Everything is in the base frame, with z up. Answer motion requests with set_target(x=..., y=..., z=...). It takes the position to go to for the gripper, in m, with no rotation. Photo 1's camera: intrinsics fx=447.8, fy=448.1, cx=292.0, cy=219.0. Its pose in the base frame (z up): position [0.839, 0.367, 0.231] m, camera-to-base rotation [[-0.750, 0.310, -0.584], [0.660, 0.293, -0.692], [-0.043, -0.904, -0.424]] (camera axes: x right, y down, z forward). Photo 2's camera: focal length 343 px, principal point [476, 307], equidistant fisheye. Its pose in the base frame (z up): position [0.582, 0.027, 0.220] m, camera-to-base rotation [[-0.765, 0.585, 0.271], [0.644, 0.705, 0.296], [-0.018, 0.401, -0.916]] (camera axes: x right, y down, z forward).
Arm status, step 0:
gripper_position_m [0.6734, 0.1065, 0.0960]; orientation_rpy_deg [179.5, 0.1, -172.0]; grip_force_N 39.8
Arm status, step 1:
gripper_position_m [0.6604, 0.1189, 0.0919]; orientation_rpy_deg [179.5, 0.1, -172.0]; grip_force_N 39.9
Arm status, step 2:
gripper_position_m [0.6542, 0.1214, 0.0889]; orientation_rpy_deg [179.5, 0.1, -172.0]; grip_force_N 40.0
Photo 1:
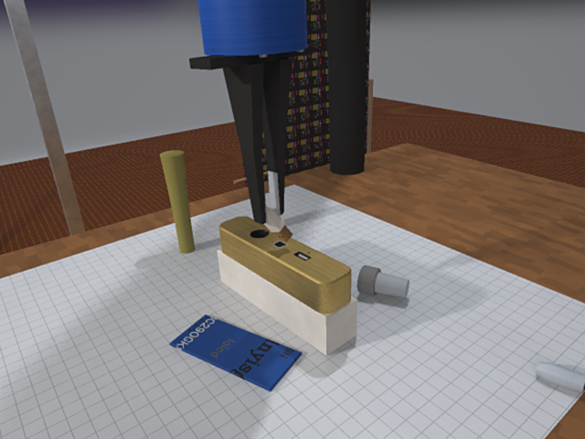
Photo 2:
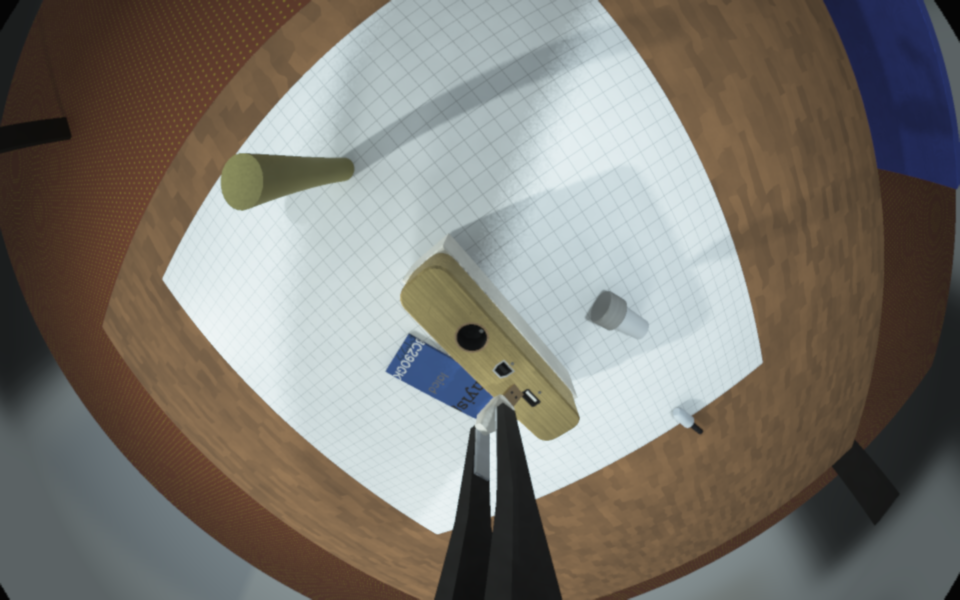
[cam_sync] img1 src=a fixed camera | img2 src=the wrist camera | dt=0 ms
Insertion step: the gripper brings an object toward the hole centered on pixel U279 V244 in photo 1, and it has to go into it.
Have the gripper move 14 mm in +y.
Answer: set_target(x=0.6542, y=0.1354, z=0.0889)
